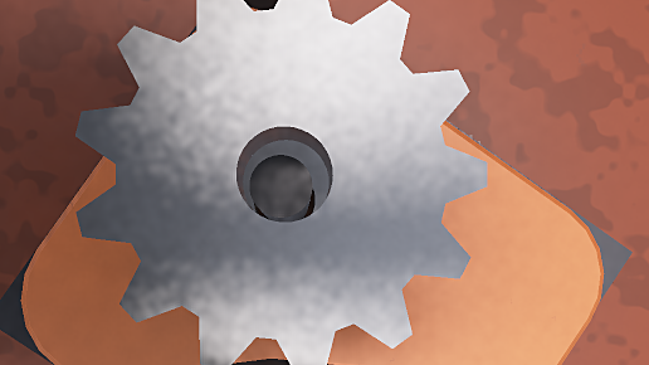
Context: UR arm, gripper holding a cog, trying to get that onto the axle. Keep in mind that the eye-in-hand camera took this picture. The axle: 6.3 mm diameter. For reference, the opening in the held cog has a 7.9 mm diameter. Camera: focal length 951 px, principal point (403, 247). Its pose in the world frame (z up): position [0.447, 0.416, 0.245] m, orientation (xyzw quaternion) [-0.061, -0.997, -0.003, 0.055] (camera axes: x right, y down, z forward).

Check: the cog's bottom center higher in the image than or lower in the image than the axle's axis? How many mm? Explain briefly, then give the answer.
Bottom at (286, 182), axle at (281, 186)
Gap along the axis ≈ 8.3 mm
Pushed straight on, it lands at (287, 188)
Its miss has a component of 2.1 px toward the bottom of the picture
Scale that way ≈ 9.94 px/mm
Offset = 2.1 / 9.94 = 0.2 mm
Final answer: lower, 0.2 mm

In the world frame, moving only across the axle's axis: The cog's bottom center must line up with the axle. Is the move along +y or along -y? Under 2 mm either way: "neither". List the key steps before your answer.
Move right ≈ -0.6 mm, along [-0.99, 0.12, 0.00]
Move toward the bottom of the picture ≈ -0.2 mm, along [0.12, 0.99, 0.00]
y: -0.6 × 0.12 + -0.2 × 0.99 = -0.3 mm
Final answer: neither

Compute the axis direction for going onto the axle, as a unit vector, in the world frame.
[0.00, 0.00, -1.00]

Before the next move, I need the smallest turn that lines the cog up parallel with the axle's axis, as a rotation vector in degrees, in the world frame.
[0, 0, 0]

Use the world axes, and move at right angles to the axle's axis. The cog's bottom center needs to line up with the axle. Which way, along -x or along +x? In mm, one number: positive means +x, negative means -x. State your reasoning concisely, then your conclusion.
Move right ≈ -0.6 mm, along [-0.99, 0.12, 0.00]
Move toward the bottom of the picture ≈ -0.2 mm, along [0.12, 0.99, 0.00]
x: -0.6 × -0.99 + -0.2 × 0.12 = 0.6 mm
Final answer: 0.6

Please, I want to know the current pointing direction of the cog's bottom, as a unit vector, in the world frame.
[0.00, 0.00, -1.00]
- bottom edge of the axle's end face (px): (281, 217)
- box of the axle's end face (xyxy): [249, 155, 312, 217]
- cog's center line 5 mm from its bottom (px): (285, 178)
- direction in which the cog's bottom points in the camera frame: [-0.11, 0.00, 0.99]
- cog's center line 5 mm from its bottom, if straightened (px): (285, 178)
